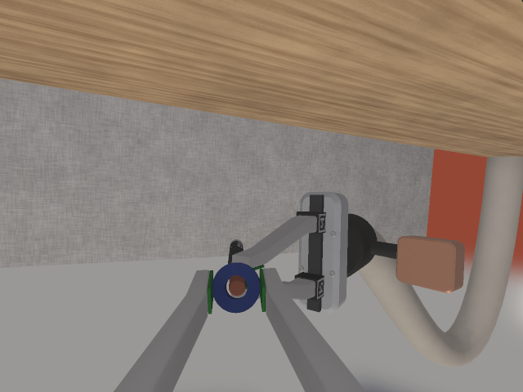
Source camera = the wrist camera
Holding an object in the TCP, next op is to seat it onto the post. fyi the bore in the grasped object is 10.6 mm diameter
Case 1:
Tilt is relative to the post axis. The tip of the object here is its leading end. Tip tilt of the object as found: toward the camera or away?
As found, the tip is tilted 12.7° away from the camera.

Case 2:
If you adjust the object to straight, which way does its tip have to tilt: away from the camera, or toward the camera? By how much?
Toward the camera, 12.7 degrees

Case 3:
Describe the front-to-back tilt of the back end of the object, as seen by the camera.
Leaning toward the camera

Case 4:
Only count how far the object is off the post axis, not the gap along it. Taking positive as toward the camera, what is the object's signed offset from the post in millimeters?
+2.4 mm

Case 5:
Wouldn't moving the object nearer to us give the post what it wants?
No

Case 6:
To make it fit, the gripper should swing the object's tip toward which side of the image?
Left
